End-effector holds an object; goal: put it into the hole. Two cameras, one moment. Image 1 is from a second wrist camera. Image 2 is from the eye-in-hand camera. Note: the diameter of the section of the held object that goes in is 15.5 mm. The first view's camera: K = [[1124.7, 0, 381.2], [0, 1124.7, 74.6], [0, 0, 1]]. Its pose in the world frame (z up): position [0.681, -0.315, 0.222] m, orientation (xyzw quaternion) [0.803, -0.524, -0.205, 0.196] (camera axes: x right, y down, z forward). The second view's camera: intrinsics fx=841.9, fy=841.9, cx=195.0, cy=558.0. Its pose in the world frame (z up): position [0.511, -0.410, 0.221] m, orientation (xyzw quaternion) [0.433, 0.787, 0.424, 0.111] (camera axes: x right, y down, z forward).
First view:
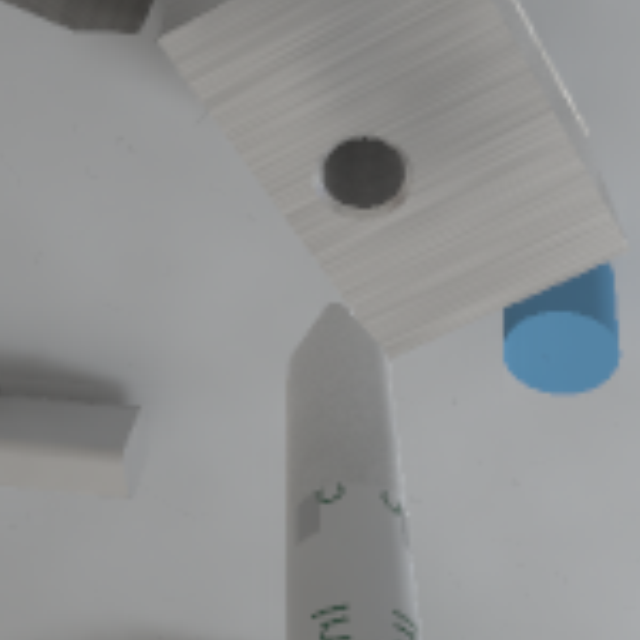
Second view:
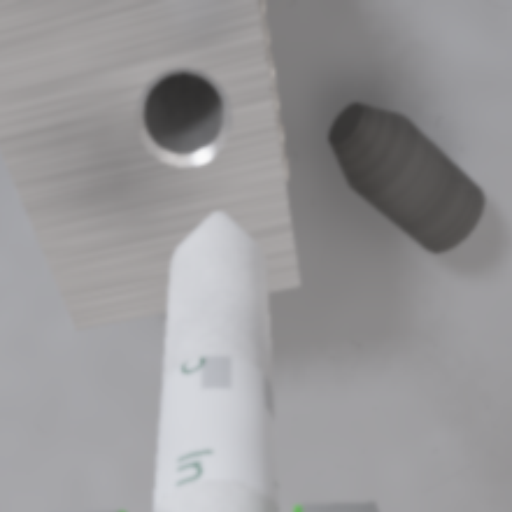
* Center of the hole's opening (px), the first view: (363, 178)
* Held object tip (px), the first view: (335, 312)
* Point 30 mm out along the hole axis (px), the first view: (367, 275)
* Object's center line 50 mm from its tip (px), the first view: (349, 572)
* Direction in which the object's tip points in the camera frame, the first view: [-0.07, -0.45, 0.89]
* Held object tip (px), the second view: (219, 222)
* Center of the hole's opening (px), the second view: (183, 119)
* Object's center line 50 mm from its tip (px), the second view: (217, 433)
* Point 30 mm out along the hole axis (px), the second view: (184, 204)
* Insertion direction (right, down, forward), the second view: [-0.01, -0.80, 0.59]
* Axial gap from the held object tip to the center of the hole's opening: 36.6 mm
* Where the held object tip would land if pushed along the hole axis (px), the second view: (213, 115)
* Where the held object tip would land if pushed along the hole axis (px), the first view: (335, 188)
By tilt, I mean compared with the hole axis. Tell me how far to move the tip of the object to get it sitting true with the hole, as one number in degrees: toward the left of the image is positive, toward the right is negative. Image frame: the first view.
-2°
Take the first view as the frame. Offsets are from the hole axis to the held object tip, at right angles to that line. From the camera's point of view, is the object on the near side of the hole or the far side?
The far side.
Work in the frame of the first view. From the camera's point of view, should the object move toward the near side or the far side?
Toward the near side.
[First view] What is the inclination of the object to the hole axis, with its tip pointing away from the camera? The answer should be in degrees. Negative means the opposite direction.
1
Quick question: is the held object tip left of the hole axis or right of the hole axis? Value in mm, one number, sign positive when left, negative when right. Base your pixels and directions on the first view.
5.4
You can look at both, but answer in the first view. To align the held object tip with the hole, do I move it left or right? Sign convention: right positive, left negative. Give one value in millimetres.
5.4
